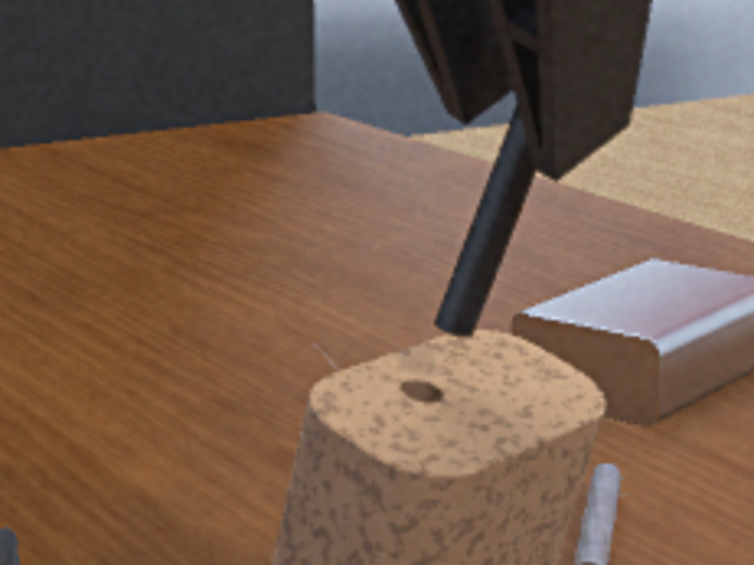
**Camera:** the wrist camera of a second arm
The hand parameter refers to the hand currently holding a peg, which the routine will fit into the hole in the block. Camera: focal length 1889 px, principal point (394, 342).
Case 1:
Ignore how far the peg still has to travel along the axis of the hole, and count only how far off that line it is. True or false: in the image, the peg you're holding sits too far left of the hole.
False
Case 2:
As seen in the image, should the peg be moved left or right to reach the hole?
Left
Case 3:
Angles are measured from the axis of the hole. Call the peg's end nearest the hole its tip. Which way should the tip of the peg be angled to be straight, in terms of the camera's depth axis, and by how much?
Away from the camera, 8°
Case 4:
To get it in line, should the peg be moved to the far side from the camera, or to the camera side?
To the camera side, 3.0 mm.
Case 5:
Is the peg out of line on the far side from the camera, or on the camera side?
On the far side from the camera, 3.0 mm.
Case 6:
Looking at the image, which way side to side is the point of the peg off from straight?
Left
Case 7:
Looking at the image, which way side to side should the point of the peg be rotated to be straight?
Right
